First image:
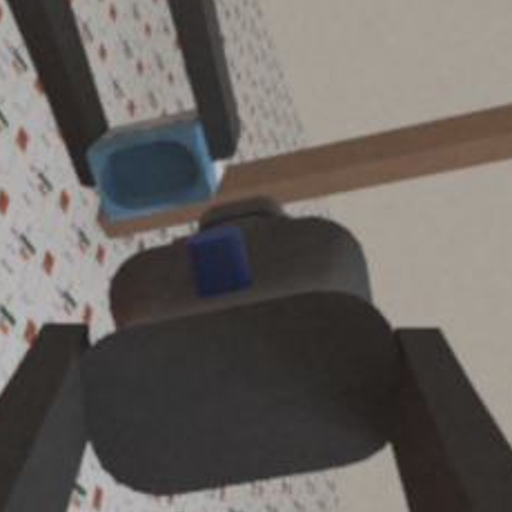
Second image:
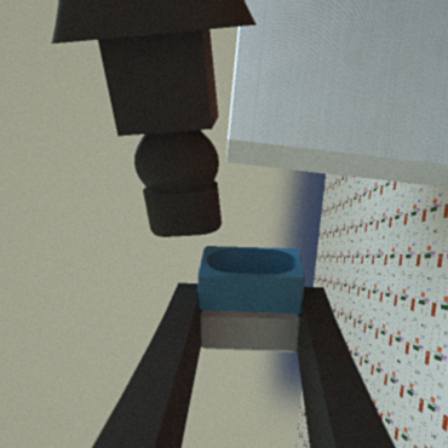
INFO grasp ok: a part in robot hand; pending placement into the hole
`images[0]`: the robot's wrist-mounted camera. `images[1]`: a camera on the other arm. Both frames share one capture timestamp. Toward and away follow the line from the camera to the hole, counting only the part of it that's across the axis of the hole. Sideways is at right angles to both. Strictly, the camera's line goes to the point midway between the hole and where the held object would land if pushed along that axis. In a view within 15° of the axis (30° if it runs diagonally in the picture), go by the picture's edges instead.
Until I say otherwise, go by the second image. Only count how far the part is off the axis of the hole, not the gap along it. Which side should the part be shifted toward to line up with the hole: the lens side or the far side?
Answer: the lens side

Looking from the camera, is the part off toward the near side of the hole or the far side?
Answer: Far side

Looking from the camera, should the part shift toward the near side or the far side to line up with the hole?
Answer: Near side

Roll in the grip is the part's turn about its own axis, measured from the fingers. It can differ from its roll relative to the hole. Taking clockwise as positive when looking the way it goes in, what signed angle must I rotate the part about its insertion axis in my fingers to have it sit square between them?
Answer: 12.8°

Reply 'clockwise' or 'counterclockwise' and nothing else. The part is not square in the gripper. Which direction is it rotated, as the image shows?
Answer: counterclockwise

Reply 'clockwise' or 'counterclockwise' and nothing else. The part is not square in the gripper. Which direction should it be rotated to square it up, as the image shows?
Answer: clockwise

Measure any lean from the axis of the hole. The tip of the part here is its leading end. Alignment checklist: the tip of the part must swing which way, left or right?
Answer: left

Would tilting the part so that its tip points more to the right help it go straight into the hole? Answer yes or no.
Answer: no

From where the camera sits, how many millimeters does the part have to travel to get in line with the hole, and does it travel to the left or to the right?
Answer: 18 mm, to the right

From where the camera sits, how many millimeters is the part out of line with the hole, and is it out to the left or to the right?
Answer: 18 mm, to the left

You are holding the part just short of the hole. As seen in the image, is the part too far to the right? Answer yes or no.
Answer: No
